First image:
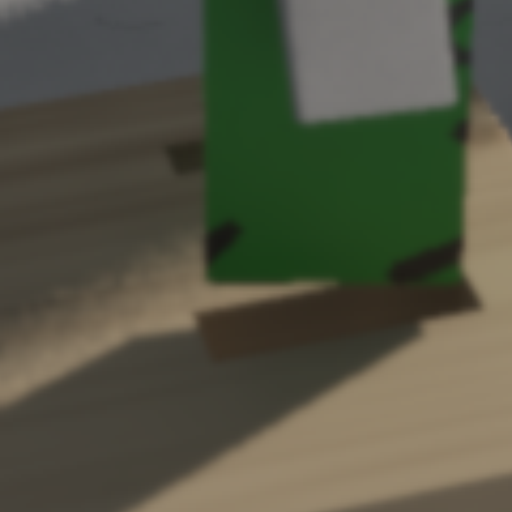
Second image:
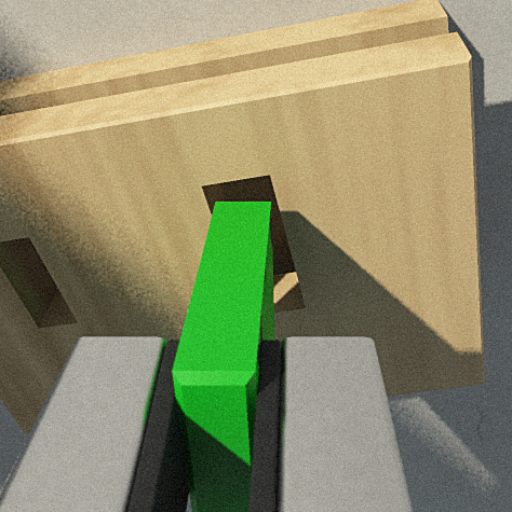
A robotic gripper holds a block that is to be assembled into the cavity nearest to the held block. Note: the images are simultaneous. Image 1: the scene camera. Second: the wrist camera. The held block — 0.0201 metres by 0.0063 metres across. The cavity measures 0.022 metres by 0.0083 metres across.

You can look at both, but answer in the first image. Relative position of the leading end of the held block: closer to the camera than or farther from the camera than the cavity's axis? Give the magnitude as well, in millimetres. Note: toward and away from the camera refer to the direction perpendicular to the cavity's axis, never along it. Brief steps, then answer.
The first image: leading end at [333, 269], cavity at [338, 311]
The second image: leading end at [247, 269], cavity at [257, 251]
Let g be the gap along the axis, d the offset away from the first image's camera, and s the offset to the right in the first image
s ≈ -0.1 mm
In the first image it looks 3.4 mm out along the axis: 0.86 g + 0.51 d = 3.4
In the second image it looks -1.0 mm across the axis (right is positive): -0.99 d - 0.12 s = -1.0
Solving: g = 3.3 mm, d = 1.0 mm
So: Farther, 1.0 mm

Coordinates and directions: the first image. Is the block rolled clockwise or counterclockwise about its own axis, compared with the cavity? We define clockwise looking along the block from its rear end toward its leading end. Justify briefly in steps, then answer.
Across its leading end, its midline runs from [214, 270] to [450, 268]
Matched to the cavity, that would run from [216, 281] to [446, 257]
So it's rolled about 11° clockwise
So: Clockwise

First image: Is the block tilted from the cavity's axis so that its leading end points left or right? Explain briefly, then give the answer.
Leading end at [333, 269]
10 mm back along its center line: [334, 157]
If it were straight, that would be at [322, 158]
The difference has a component of 12.9 px right
At about 12.93 px/mm, that's 12.9 / 12.93 = 1.0 mm
Its rear end leans asin(1.0 / 10) = 6° that way, so its leading end points left
So: Left
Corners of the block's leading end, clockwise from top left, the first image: [214, 255], [448, 253], [452, 283], [214, 285]
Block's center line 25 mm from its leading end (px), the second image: [225, 438]
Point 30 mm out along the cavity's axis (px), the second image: [235, 473]
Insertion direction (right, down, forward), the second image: [0.00, -0.57, 0.82]
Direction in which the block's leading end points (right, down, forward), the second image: [0.00, -0.48, 0.88]
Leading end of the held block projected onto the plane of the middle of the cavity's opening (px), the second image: [249, 252]
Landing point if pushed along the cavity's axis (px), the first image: [336, 305]

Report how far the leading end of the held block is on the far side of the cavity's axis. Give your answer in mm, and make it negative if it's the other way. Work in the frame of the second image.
0.2

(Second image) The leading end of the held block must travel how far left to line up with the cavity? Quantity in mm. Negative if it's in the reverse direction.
-1.0

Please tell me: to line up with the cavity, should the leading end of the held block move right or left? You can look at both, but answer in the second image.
Right
